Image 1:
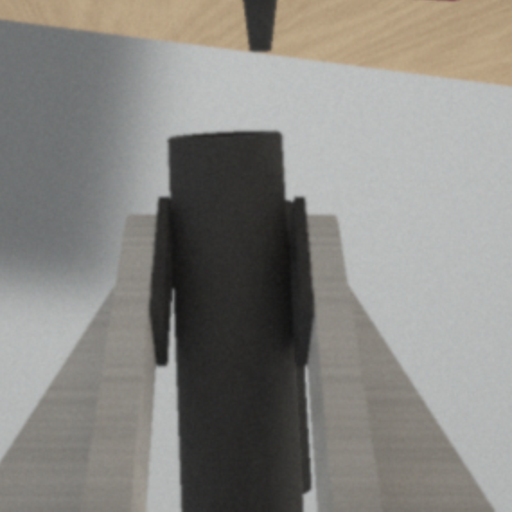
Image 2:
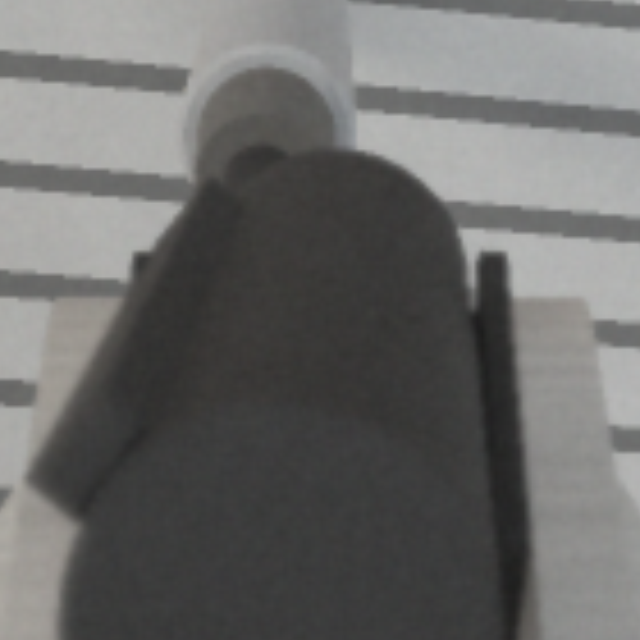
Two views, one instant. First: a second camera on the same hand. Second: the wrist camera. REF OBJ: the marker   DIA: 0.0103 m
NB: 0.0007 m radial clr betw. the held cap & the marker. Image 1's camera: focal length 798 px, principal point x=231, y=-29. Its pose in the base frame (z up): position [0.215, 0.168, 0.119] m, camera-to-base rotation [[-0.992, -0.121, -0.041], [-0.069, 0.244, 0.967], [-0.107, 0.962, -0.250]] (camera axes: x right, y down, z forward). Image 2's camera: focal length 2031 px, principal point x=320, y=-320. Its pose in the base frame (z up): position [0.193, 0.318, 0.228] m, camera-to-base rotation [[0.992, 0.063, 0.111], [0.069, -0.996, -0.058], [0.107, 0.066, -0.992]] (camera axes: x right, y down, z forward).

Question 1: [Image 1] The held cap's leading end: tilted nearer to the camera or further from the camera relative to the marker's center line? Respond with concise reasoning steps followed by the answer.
If it were straight, the held cap would be seen about 89° from end-on
It's seen about 93° from end-on
Its rear end leans 93 - 89 = 4° further from the camera, so its leading end points nearer to the camera
Answer: Nearer
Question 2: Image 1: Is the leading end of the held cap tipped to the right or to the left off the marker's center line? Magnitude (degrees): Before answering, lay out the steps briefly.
Leading end at x=224, y=134
30 mm back along its center line: x=236, y=372
If it were straight, that would be at x=224, y=377
The difference has a component of 11.3 px to the right
At about 7.84 px/mm, that's 11.3 / 7.84 = 1.4 mm
Its rear end leans asin(1.4 / 30) = 3° that way, so its leading end points to the left
Answer: 3 degrees left
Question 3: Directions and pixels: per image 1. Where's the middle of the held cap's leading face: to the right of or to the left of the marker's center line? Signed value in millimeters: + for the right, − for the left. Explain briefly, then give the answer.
Leading end at x=224, y=134, marker at x=260, y=50
Gap along the axis ≈ 11.3 mm
Pushed straight on, it lands at x=225, y=50
Its miss has a component of 35.4 px to the left
Scale that way ≈ 7.27 px/mm
Offset = 35.4 / 7.27 = 4.9 mm
Answer: -4.9
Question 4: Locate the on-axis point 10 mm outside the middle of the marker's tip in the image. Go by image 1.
x=260, y=124
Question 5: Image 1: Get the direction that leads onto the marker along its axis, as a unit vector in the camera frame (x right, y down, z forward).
[0.00, -0.98, 0.21]
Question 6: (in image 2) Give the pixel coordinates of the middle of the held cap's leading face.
x=335, y=280
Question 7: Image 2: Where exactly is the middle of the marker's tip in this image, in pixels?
x=257, y=216
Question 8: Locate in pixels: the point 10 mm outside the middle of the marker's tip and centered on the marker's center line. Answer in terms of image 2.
x=252, y=266
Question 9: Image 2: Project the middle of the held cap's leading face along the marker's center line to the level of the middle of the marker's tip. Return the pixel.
x=334, y=224
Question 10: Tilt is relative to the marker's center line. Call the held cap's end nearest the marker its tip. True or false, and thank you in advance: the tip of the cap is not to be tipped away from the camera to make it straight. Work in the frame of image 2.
True
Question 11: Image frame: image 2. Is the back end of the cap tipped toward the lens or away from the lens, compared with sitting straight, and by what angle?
Toward the lens, 4°
